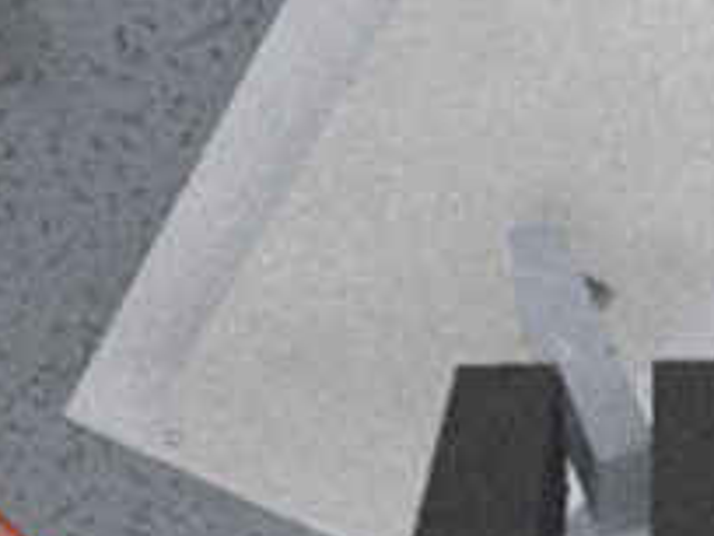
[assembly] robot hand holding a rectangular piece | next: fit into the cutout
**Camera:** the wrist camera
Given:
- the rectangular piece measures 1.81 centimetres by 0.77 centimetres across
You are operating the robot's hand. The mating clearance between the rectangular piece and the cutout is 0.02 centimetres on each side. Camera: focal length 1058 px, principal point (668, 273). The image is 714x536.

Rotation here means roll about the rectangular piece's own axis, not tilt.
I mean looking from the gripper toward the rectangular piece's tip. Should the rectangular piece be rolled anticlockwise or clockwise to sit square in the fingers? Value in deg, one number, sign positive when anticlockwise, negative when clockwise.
2
